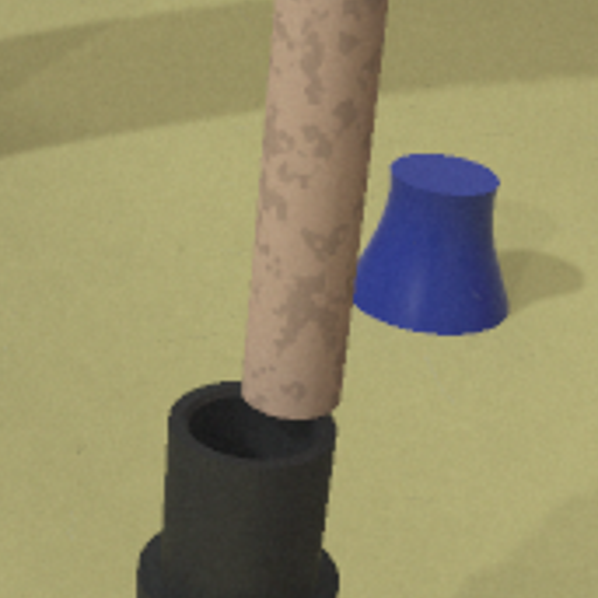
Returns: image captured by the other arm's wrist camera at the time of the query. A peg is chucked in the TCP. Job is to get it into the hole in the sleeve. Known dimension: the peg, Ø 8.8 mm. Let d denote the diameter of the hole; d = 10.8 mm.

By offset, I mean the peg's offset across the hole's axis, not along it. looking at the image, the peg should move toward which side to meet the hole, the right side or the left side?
the left side
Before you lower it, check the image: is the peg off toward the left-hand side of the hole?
No
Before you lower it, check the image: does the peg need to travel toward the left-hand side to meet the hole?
Yes
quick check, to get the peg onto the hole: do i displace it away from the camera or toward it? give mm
toward the camera, 5 mm
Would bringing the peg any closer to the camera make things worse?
No
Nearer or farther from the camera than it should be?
farther
